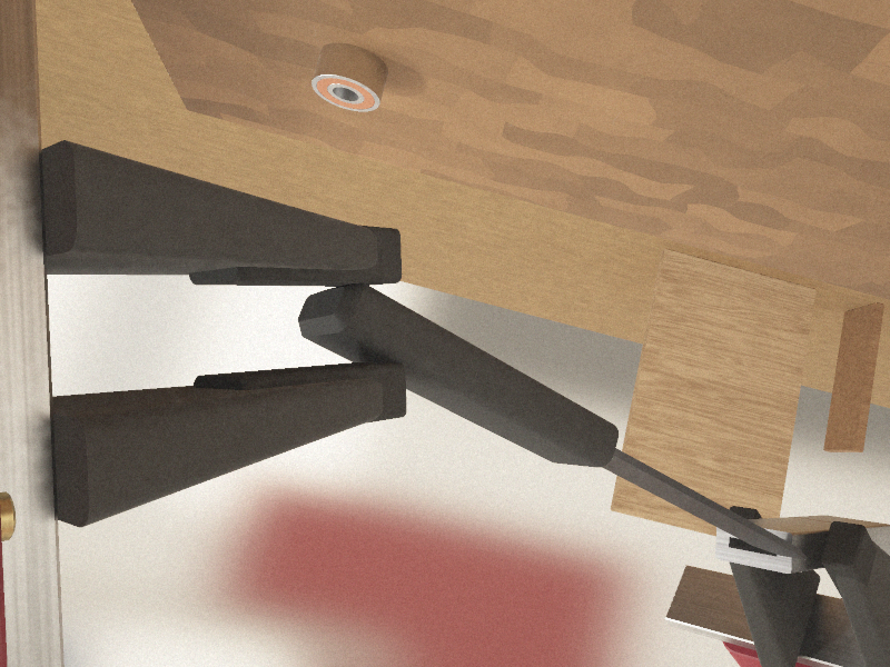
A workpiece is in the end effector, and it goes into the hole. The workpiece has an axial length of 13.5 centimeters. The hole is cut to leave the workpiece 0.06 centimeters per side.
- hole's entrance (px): (752, 546)
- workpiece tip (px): (793, 556)
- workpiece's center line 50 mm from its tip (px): (662, 486)
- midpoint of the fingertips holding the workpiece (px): (377, 323)
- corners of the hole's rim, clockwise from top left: (729, 536), (777, 545), (777, 556), (728, 547)
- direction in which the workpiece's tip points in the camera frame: [0.76, 0.43, 0.48]
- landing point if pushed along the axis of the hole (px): (794, 556)
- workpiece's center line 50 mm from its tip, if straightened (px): (685, 571)
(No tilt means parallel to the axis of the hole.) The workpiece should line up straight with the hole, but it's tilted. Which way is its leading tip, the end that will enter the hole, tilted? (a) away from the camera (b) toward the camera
b
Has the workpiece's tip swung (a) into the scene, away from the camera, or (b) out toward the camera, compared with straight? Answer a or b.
b
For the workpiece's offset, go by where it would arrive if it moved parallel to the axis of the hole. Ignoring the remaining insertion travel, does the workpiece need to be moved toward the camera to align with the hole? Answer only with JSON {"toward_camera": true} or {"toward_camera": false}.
{"toward_camera": false}
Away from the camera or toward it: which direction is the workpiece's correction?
Away from the camera.
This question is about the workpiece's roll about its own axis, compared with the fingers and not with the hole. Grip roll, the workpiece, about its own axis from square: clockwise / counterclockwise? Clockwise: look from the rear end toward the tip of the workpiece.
counterclockwise
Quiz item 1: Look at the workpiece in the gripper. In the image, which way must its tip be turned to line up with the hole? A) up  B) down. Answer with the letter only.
A
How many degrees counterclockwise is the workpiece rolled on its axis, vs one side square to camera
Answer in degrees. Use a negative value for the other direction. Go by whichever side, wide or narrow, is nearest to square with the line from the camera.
16.6
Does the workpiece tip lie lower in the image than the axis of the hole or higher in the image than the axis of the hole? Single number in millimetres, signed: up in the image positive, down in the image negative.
-3
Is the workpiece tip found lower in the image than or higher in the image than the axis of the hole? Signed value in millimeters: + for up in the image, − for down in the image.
-3
